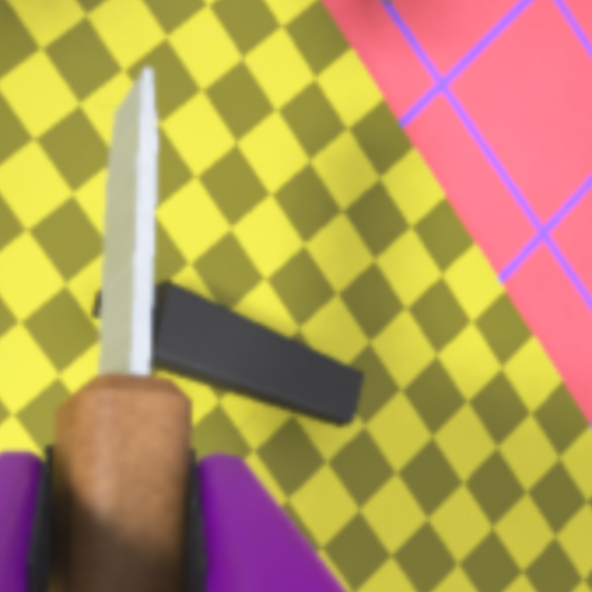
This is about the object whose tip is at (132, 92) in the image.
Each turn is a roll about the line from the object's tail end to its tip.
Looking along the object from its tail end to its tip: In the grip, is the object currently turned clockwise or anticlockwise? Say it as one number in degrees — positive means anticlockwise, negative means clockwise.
-13.2
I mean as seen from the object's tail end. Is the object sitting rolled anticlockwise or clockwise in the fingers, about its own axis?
Clockwise
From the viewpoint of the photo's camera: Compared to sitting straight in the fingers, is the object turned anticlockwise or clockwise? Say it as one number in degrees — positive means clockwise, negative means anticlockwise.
13.2
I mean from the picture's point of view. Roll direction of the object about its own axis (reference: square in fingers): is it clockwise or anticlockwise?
Clockwise
